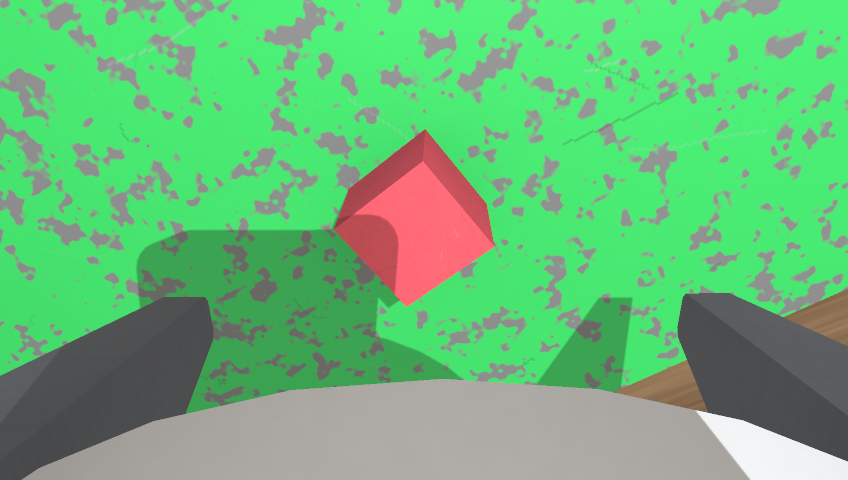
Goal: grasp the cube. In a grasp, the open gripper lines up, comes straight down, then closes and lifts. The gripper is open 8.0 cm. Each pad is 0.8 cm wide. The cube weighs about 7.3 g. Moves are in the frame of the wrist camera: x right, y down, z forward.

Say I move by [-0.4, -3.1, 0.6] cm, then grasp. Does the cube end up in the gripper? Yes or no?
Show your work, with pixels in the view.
Open fingertips: [203, 142] and [645, 136]
Their height above the table: 0.9 cm
Way in: clear.
The fingers overlap it by 1.1 cm from their tips.
They meet a corner or a slope.
That's too steep for friction to hold.
Answer: No

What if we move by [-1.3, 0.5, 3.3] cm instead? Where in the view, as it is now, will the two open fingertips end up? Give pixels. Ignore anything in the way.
[204, 321] and [561, 318]

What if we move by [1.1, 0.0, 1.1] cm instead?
[289, 308] and [716, 305]

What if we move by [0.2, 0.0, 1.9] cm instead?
[252, 304] and [651, 301]
